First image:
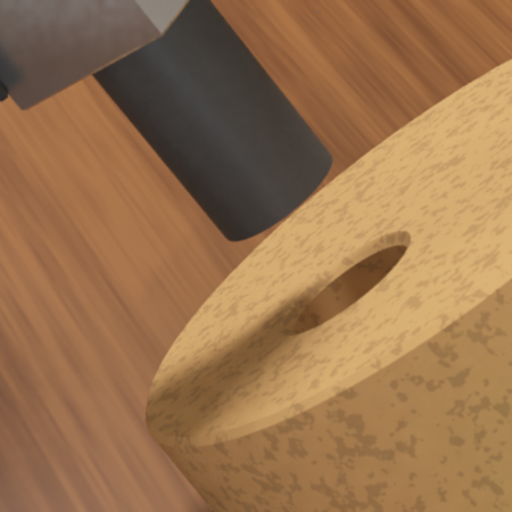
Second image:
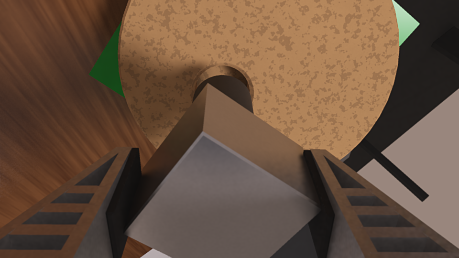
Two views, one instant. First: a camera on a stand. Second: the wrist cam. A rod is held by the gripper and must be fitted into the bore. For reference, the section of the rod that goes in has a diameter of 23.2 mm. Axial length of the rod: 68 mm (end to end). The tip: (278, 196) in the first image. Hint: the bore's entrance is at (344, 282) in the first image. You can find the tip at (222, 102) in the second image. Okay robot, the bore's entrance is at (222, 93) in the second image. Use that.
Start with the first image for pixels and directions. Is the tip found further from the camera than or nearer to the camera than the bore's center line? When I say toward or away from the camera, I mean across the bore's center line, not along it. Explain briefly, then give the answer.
The first image: tip at (278, 196), bore at (344, 282)
The second image: tip at (222, 102), bore at (222, 93)
Let g be the gap along the axis, d the offset away from the first image's camera, and s the offset to the right in the first image
s ≈ 0.1 mm
In the first image it looks 18.8 mm out along the axis: 0.96 g + 0.26 d = 18.8
In the second image it looks 3.6 mm out along the axis: 0.3 g - 0.95 d - 0.06 s = 3.6
Solving: g = 19.0 mm, d = 2.2 mm
=> Further
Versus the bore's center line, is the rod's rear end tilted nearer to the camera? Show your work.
Tip at (278, 196)
30 mm back along its center line: (171, 63)
If it were straight, that would be at (172, 59)
The difference has a component of 2.2 px nearer to the camera
At about 0.79 px/mm, that's 2.2 / 0.79 = 2.8 mm
Its rear end leans asin(2.8 / 30) = 5° that way, so its tip points further from the camera
=> Yes
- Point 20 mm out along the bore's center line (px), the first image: (275, 193)
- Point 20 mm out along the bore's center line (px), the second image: (222, 109)
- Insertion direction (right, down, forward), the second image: [-0.02, -0.39, 0.92]
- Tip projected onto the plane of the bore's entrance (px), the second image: (222, 88)
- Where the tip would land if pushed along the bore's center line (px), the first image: (342, 279)
